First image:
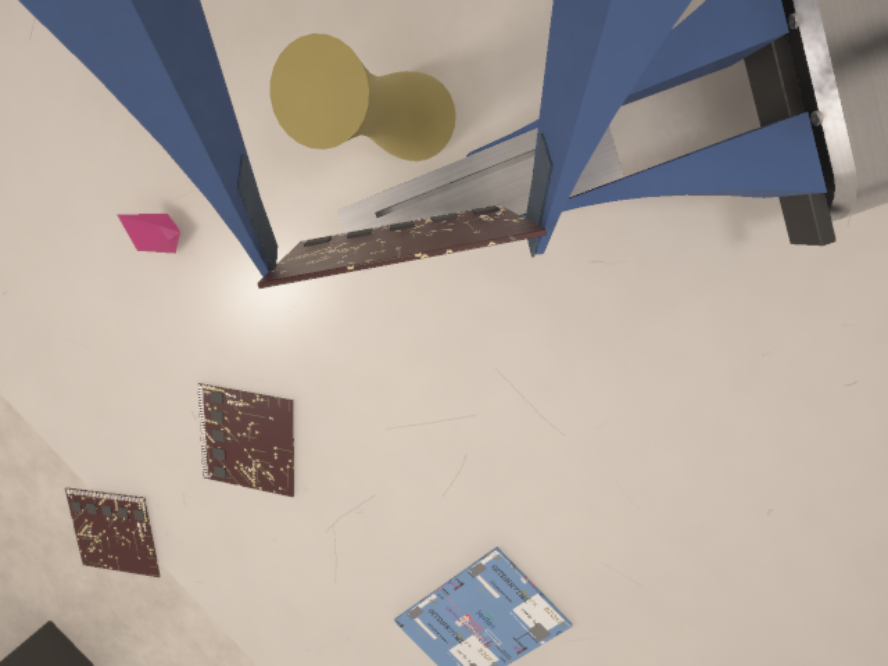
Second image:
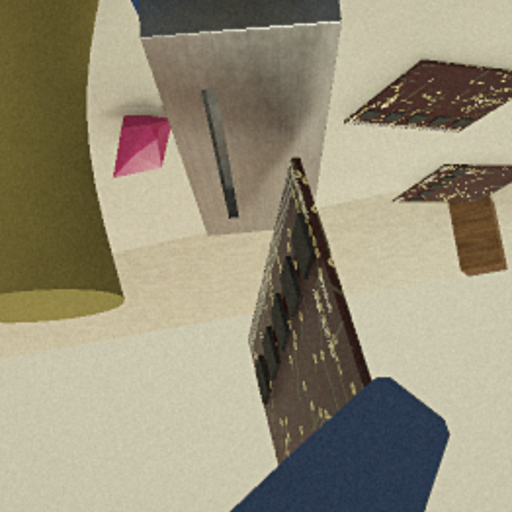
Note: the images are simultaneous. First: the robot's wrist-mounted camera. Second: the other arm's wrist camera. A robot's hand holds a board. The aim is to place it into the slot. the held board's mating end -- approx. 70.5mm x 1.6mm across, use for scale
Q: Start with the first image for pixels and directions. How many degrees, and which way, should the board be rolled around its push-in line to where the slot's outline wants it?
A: 11.0° counterclockwise.

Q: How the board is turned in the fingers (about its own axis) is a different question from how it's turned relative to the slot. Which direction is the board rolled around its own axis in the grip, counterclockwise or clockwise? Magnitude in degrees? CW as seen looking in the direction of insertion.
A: counterclockwise, 6.0°

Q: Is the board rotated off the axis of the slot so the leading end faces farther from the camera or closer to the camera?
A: farther

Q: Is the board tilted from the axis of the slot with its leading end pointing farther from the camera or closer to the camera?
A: farther

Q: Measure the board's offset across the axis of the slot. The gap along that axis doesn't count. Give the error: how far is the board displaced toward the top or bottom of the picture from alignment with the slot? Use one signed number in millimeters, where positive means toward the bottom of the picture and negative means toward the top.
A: +11 mm

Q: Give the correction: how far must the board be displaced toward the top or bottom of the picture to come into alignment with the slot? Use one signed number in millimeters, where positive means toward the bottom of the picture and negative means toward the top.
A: -11 mm

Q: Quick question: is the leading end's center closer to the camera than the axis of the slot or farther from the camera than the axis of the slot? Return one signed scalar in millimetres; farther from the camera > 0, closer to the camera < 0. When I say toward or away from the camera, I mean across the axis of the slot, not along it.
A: +21

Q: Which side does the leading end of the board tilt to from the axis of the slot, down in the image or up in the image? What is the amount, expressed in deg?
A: up, 5.2°

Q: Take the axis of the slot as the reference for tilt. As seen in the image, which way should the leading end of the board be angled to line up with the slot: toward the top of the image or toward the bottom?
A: bottom
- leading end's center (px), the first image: (400, 224)
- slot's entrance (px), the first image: (462, 181)
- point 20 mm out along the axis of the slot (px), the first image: (448, 182)
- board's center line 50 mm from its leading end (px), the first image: (401, 247)
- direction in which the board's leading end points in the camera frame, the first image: [-0.08, -0.31, 0.95]
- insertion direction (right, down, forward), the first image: [0.25, -0.26, 0.93]
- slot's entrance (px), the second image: (224, 167)
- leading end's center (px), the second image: (269, 261)
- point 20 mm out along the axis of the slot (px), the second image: (232, 273)
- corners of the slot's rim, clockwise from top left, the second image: (201, 91), (216, 90), (239, 216), (228, 217)
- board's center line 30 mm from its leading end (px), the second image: (306, 397)
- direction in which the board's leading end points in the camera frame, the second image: [-0.24, -0.79, 0.57]
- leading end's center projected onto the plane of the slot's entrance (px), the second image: (263, 199)
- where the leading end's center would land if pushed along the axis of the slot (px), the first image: (411, 221)

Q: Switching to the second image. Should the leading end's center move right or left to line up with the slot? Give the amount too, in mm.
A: left, 7 mm

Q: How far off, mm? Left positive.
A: -7 mm

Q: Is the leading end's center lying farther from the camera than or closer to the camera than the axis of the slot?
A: farther

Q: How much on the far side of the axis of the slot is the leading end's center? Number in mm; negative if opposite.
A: +23
